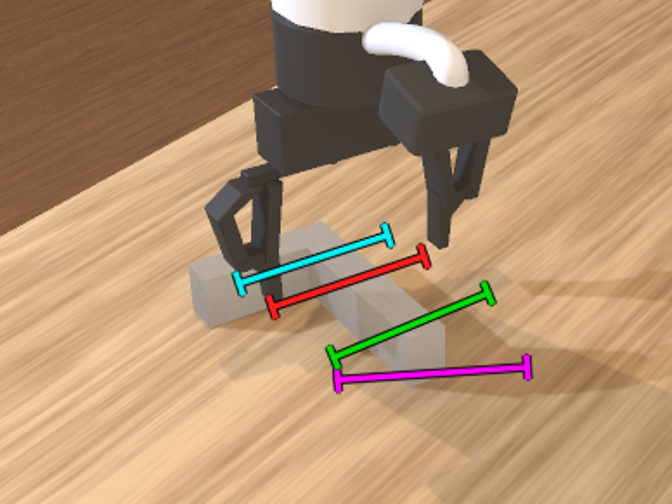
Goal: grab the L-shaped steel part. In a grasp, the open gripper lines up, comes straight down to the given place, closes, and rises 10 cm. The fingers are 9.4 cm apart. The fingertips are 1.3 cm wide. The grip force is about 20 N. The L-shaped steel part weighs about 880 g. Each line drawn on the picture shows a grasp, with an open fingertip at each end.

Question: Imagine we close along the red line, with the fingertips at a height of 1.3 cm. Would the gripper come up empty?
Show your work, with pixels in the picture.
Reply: Open fingertips: [272, 307] and [423, 256]
Way in: clear.
The fingers overlap it by 1.6 cm from their tips.
Width at the pads: 2.0 cm
Once gripped, the pads press on it head-on.
Weight: about 880 g
Center of mass: [325, 292], 1.4 cm horizontally from the middle of where it's gripped
The pads can hold that.
Answer: No
